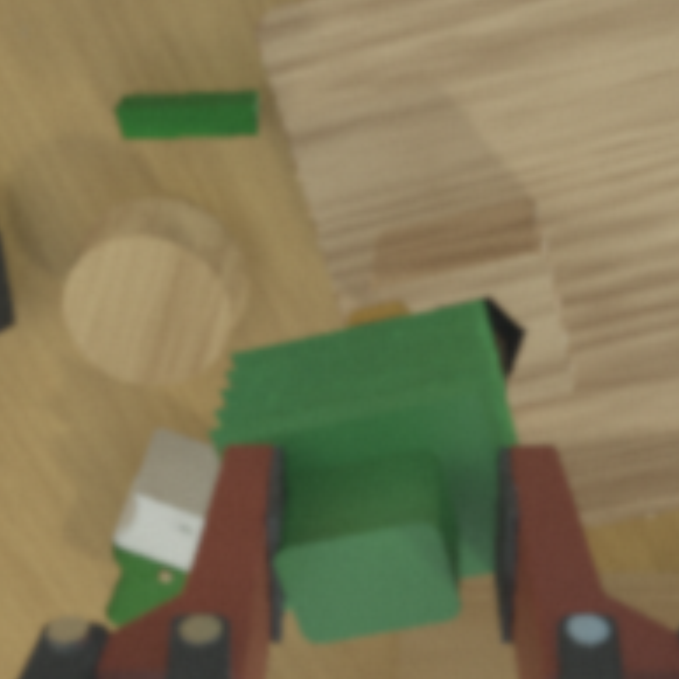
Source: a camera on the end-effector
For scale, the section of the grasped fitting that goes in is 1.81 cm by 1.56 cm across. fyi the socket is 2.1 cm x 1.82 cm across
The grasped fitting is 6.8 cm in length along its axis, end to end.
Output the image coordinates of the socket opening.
(473, 343)

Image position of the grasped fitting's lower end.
(386, 340)

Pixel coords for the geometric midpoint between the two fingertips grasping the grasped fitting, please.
(390, 508)

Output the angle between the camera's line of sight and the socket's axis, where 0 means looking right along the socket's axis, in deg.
29 degrees

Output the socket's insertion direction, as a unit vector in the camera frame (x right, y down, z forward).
[0.04, -0.46, 0.88]

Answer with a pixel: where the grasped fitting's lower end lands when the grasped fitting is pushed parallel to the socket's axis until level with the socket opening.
(388, 312)

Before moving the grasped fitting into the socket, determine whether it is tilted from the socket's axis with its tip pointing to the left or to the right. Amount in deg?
0 degrees

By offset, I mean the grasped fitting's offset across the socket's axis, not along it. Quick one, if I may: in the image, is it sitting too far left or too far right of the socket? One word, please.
left

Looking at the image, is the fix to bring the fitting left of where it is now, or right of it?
The fix is to bring it right.

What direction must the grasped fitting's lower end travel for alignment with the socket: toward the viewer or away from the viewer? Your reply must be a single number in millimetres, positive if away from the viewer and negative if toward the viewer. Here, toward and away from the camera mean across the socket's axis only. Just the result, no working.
6

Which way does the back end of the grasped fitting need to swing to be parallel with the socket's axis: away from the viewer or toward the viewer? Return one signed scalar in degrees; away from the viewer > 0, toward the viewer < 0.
0
